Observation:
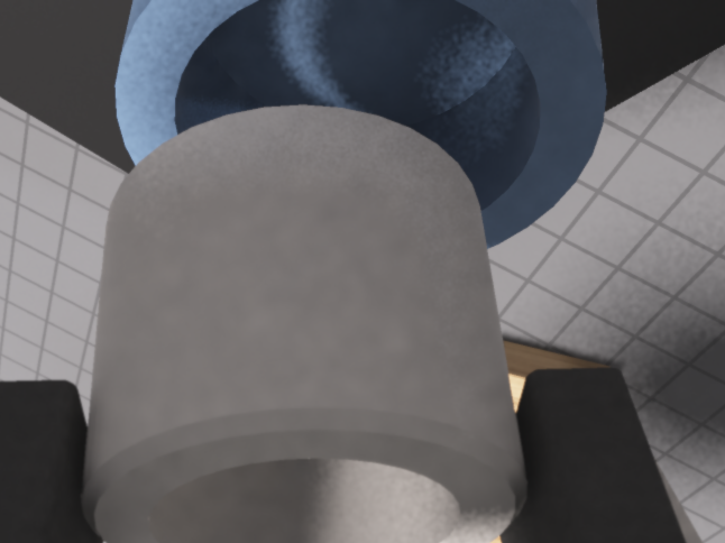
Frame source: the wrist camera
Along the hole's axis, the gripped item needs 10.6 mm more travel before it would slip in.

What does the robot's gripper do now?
Tilt the gripped item's tail end 5.9° to the left and 2.2° further from the camera, pivoting on its leading end. Shift the gripped item 4 mm to the right and 1 mm nearer to the camera. Then slide it straight in.
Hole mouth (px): (353, 135)
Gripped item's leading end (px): (293, 248)
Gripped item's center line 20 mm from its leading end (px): (302, 482)
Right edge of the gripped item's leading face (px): (477, 245)
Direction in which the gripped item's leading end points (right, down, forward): [-0.02, -0.87, 0.49]
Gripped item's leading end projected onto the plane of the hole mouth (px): (302, 145)
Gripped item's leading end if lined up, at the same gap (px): (347, 240)
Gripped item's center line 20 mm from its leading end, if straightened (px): (271, 486)
